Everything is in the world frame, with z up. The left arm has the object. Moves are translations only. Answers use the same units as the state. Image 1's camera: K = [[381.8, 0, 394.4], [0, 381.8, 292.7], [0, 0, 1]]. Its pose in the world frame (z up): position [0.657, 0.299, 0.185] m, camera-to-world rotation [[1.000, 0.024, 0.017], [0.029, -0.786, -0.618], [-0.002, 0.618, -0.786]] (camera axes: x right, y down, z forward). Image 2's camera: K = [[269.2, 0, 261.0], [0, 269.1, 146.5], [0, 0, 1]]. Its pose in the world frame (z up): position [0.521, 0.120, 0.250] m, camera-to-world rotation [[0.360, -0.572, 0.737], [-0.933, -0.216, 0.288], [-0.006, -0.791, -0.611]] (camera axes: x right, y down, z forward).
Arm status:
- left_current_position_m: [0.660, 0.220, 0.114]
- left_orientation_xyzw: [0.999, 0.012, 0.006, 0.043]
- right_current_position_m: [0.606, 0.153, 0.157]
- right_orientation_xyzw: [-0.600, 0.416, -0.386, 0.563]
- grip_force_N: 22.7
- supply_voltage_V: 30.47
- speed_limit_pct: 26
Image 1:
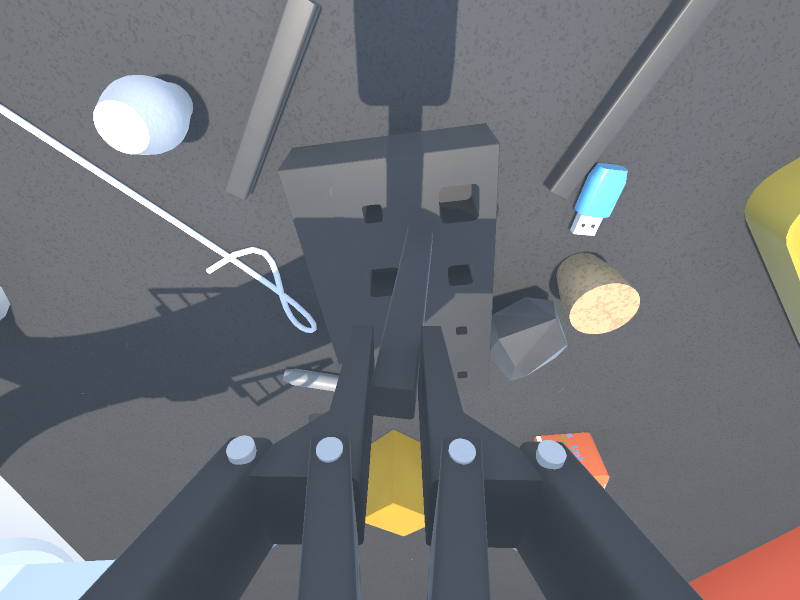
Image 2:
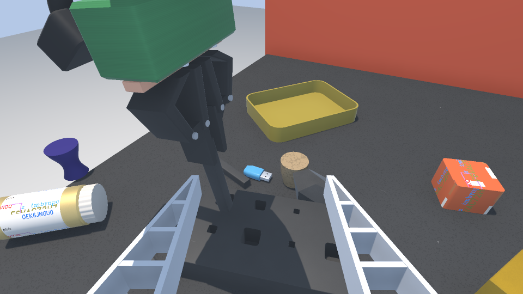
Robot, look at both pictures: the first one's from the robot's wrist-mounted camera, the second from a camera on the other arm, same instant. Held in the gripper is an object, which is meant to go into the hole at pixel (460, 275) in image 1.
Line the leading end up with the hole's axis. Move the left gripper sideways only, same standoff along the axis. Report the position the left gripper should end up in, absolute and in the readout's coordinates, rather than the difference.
[0.683, 0.193, 0.114]

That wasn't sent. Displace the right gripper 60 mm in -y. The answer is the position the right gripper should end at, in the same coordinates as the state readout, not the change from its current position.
[0.606, 0.093, 0.157]
